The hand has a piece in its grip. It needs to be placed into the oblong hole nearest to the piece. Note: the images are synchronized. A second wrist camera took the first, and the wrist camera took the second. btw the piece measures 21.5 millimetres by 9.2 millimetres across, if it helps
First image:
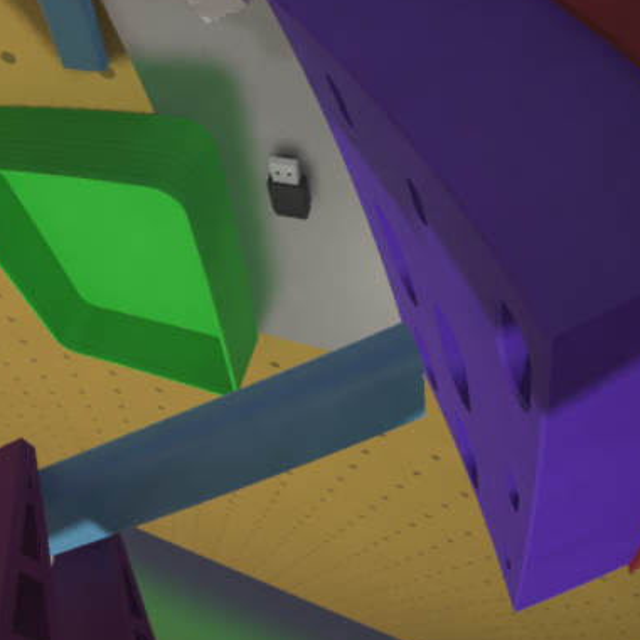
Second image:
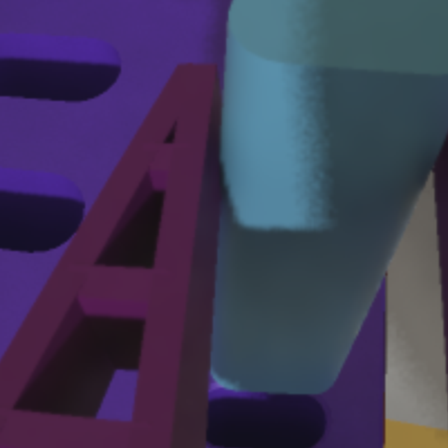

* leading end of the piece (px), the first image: [413, 371]
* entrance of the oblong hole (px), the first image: [513, 357]
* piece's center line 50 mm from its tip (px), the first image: [151, 475]
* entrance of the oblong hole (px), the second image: [259, 417]
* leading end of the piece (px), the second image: [273, 367]
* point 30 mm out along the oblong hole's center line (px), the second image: [246, 359]
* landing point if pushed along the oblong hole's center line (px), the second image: [278, 401]
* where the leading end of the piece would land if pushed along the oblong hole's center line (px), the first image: [503, 330]

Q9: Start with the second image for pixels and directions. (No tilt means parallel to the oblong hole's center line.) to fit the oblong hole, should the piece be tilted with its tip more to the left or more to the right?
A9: right

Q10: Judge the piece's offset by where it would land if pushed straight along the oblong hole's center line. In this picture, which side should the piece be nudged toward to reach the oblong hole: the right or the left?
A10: It should be nudged toward the left.

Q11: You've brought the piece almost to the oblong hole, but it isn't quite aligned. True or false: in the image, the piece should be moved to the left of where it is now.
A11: True

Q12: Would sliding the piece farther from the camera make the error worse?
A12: Yes

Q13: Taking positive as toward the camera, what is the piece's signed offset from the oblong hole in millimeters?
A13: -3 mm

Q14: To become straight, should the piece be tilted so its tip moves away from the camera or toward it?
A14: It should be tilted so its tip moves toward the camera.

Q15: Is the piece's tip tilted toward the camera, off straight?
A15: No.

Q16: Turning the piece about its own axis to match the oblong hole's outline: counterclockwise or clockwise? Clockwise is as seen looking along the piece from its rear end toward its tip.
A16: clockwise

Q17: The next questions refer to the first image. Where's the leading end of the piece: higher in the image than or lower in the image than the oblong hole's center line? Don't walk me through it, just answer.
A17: higher

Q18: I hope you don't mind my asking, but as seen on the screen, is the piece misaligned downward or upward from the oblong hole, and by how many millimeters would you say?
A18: Upward, 5 mm
